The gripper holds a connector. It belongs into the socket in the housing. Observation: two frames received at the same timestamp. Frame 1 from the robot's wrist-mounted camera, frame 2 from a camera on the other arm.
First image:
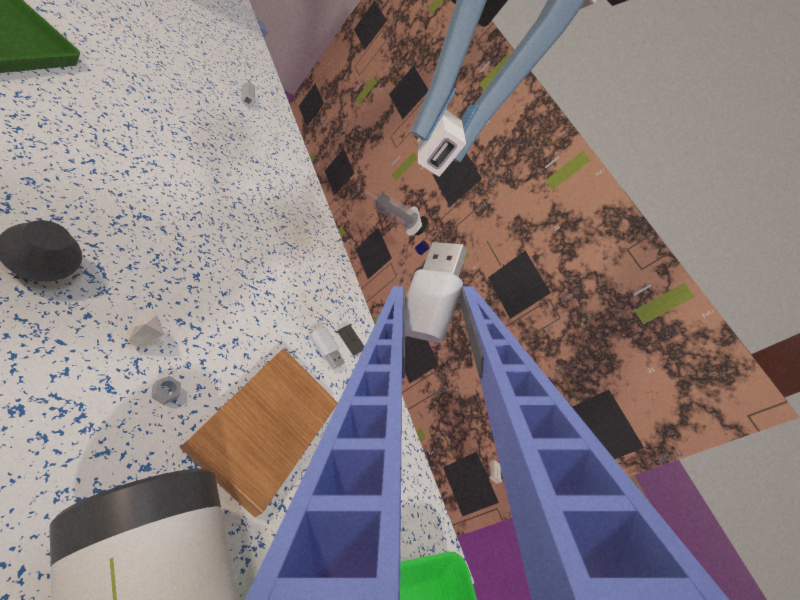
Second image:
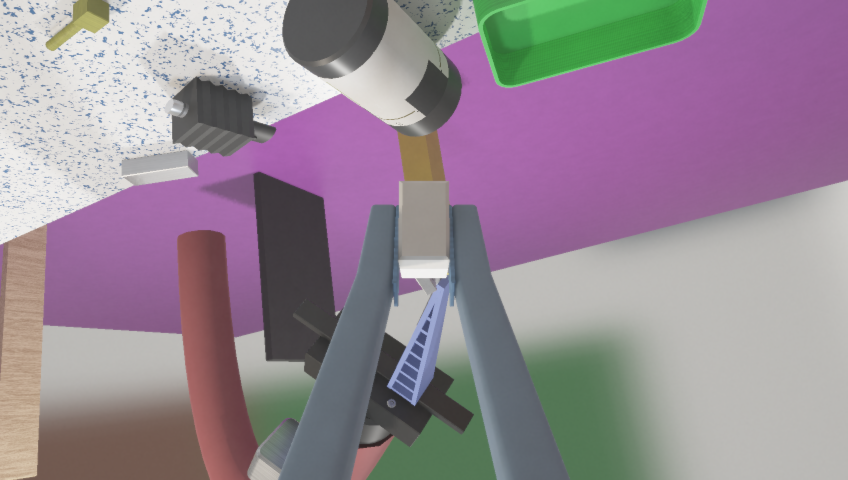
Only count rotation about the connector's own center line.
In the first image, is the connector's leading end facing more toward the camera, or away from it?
Away
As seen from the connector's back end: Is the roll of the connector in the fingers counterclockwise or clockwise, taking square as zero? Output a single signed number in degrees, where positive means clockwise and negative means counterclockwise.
-28.2
